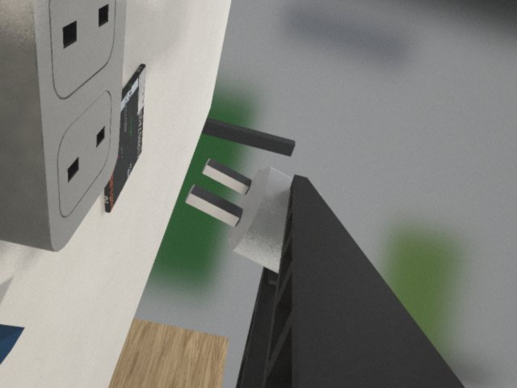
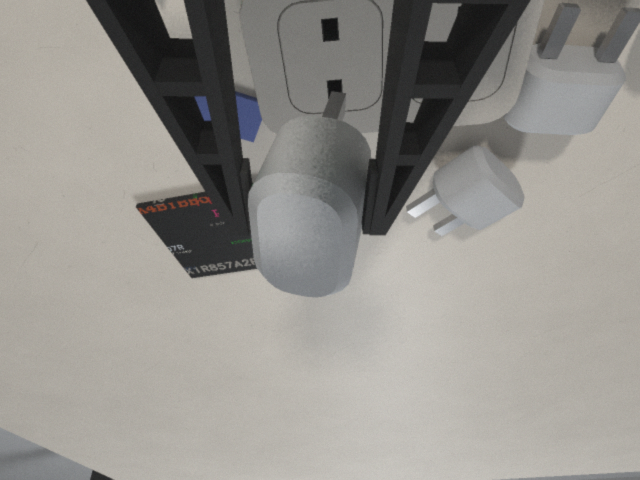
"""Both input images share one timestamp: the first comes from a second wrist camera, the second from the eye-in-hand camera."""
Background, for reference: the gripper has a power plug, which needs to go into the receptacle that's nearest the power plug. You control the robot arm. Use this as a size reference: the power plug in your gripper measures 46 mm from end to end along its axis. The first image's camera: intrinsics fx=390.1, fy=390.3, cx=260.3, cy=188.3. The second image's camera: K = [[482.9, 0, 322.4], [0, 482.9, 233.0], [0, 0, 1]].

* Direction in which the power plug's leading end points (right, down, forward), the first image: [-0.88, -0.46, -0.13]
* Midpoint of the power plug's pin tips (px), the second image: [336, 136]
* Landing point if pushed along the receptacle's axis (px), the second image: [332, 63]
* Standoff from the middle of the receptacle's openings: 37.8 mm
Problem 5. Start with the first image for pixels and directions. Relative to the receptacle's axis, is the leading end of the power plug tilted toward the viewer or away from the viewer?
Toward
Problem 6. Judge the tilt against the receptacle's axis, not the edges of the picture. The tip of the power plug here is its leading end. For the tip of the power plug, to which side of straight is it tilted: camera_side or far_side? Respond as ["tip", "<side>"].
["tip", "camera_side"]
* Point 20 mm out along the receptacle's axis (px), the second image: [334, 96]
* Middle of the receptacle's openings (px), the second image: [332, 61]
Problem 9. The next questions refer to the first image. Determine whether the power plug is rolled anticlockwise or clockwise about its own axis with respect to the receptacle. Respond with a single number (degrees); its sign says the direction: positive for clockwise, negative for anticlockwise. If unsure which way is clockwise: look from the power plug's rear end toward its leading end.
6
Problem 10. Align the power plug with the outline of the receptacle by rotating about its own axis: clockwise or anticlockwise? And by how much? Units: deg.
6 degrees anticlockwise
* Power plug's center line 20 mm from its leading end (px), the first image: [248, 203]
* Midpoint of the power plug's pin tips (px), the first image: [197, 177]
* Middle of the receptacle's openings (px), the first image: [87, 152]
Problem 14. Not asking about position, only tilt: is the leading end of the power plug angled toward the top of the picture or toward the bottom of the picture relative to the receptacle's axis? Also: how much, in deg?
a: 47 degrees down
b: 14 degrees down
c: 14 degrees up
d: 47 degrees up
c
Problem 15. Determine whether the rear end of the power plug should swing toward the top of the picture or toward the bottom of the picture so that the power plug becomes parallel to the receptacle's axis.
Up
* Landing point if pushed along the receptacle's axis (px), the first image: [89, 150]
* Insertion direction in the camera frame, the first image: [-0.96, -0.24, -0.10]
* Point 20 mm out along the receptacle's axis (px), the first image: [146, 166]
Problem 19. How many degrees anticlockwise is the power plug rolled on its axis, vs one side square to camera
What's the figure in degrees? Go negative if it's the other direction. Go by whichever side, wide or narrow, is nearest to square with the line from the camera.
30
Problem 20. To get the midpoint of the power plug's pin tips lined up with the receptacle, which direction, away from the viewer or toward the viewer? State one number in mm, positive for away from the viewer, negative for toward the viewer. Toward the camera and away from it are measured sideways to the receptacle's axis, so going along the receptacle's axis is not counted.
-0.8
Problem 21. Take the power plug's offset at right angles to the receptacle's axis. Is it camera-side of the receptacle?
No.
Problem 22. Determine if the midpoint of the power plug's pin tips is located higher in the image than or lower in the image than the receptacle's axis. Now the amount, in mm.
0.6 mm higher
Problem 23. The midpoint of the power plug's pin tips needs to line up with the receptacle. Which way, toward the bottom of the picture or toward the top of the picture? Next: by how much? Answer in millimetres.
0.6 mm down
